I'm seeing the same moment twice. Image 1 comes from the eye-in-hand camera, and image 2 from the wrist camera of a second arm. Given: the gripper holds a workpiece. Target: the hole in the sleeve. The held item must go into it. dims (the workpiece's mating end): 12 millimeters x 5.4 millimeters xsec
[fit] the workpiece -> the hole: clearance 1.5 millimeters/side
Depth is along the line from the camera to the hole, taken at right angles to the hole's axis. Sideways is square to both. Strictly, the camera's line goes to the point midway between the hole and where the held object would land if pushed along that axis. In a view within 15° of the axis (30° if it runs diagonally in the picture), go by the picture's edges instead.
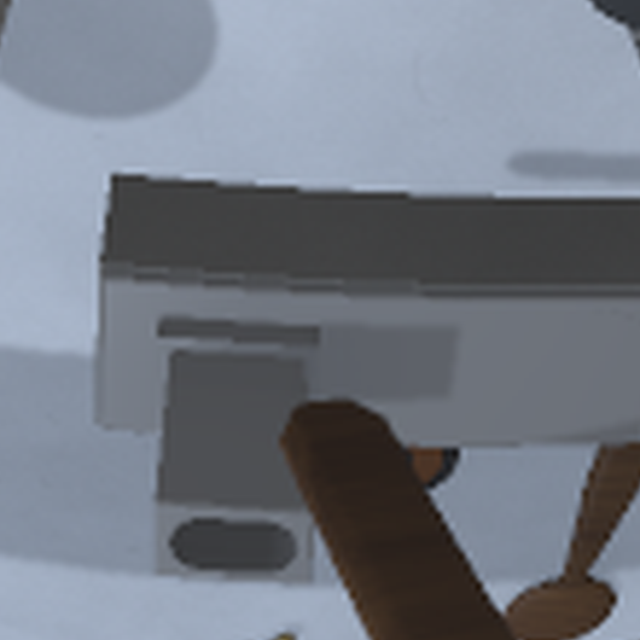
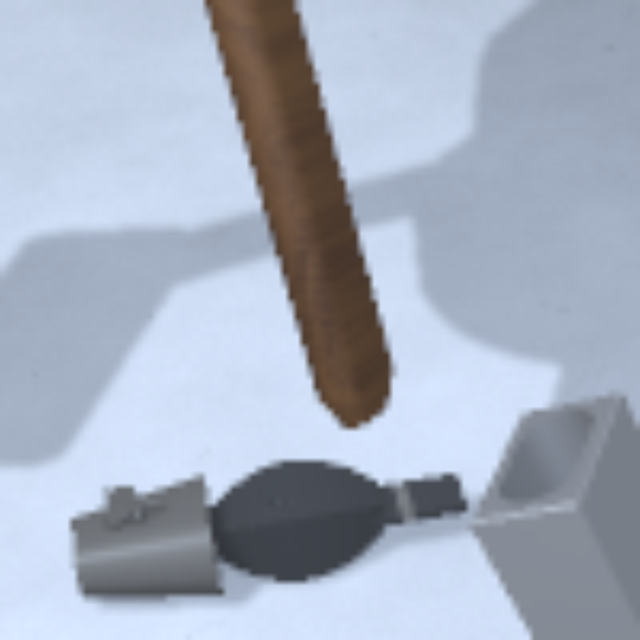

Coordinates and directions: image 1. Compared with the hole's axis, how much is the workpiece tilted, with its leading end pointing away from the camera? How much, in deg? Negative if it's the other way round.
-8
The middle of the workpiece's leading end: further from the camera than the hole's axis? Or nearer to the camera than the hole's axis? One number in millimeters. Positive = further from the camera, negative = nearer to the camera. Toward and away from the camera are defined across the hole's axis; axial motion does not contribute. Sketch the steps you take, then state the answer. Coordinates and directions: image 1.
Image 1: leading end at (323, 411), hole at (233, 546)
Image 2: leading end at (365, 416), hole at (547, 454)
Let g be the gap along the axis, d the offset away from image 1's camera, and s the offset to the right in image 1
s ≈ 10.5 mm
In image 1 it looks -15.2 mm out along the axis: 0.64 g + 0.77 d - 0.04 s = -15.2
In image 2 it looks 12.7 mm out along the axis: 0.87 g - 0.21 d + 0.44 s = 12.7
Solving: g = 3.9 mm, d = -22.4 mm
Final answer: -22.4
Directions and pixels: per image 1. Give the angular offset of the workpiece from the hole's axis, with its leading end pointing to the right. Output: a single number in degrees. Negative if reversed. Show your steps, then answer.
Leading end at (323, 411)
30 mm back along its center line: (424, 606)
If it were straight, that would be at (340, 589)
The difference has a component of 85.0 px to the right
At about 11.31 px/mm, that's 85.0 / 11.31 = 7.5 mm
Its back end leans asin(7.5 / 30) = 14° that way, so its leading end points to the left
Final answer: -14
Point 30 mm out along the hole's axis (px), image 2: (416, 196)
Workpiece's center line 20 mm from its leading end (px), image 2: (317, 239)
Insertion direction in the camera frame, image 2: [0.36, 0.78, 0.51]
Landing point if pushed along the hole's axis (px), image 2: (381, 444)
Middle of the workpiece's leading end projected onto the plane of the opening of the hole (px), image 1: (321, 392)
